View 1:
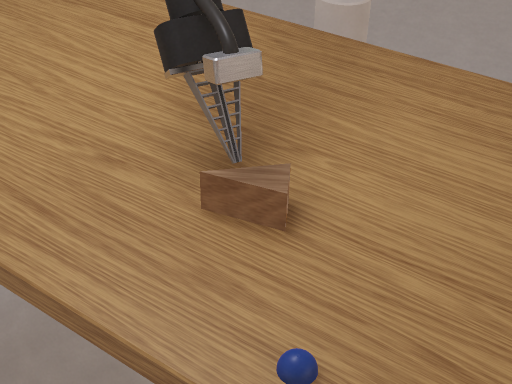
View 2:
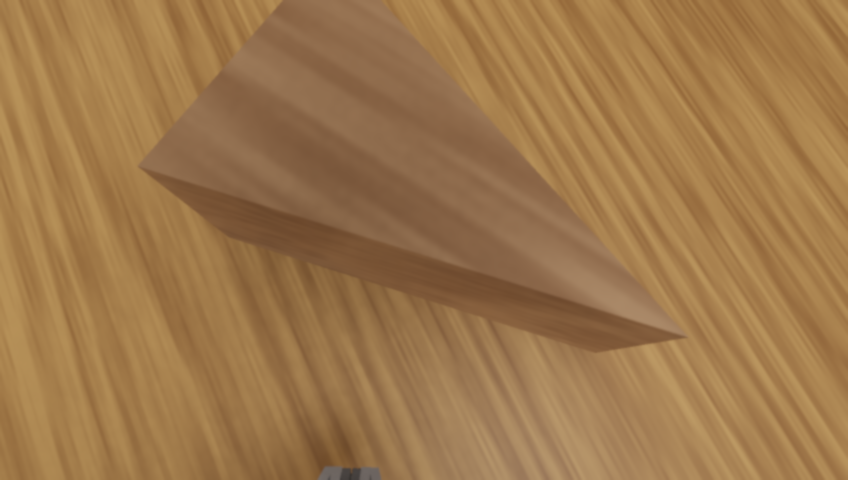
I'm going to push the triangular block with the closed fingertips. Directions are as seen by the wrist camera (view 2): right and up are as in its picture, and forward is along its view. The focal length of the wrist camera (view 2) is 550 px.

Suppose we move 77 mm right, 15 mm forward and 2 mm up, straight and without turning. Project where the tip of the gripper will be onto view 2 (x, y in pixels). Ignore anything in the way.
(762, 433)

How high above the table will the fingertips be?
13 mm

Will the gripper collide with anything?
No

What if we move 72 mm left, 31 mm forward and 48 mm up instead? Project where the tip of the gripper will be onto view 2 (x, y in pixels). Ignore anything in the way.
(43, 199)
